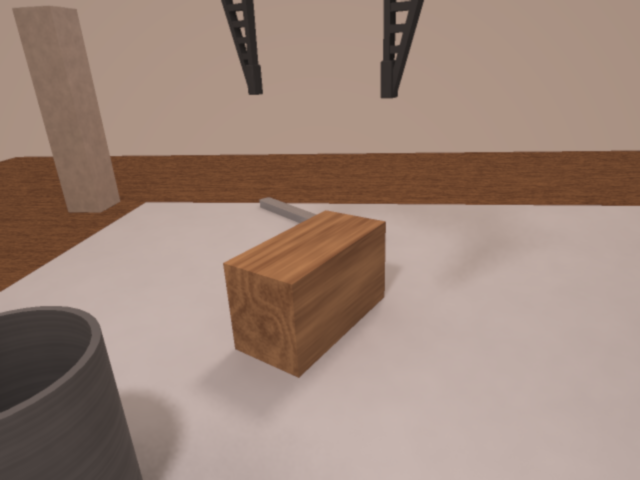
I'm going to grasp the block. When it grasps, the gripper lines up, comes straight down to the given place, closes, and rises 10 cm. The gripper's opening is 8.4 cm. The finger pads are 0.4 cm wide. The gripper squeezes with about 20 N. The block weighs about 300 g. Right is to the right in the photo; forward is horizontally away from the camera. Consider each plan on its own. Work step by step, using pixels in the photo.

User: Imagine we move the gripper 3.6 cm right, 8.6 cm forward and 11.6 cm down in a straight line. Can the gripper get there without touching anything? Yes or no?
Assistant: Path of the gripper's tip: [315, 96] to [367, 234]
Height above the table: 17.4 cm to 5.8 cm
After 13.6 cm, a finger hits the block at [318, 216].
Answer: No

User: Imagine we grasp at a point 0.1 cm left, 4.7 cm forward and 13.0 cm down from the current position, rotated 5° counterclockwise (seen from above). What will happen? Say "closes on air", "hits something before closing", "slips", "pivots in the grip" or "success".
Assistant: Open fingertips: [277, 260] and [372, 285]
Their height above the table: 4.5 cm
Way in: clear.
The fingers overlap it by 2.5 cm from their tips.
Width at the pads: 5.8 cm
Once gripped, the pads press on it head-on.
Weight: about 300 g
Center of mass: [314, 282], 0.1 cm horizontally from the middle of where it's gripped
The pads can hold that.
Answer: success

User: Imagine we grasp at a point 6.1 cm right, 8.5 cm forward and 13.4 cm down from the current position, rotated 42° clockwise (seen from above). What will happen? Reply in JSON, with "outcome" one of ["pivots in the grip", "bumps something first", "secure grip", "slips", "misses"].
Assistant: Open fingertips: [382, 234] and [415, 275]
Their height above the table: 4.1 cm
Way in: clear.
Between the pads: nothing. They close 0.8 cm to the side of it.
Answer: {"outcome": "misses"}

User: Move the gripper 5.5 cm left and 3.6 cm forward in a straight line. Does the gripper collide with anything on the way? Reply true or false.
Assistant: Path of the gripper's tip: [315, 96] to [226, 94]
Height above the table: 17.4 cm to 17.4 cm
Nothing is in the way.
Answer: false

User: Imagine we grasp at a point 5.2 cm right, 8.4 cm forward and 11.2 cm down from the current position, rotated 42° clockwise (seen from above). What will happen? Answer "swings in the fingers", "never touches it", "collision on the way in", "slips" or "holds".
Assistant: Open fingertips: [372, 212] and [404, 249]
Their height above the table: 6.3 cm
Way in: clear.
The fingers overlap it by 0.6 cm from their tips.
They meet a corner or a slope.
That's too steep for friction to hold.
Answer: slips
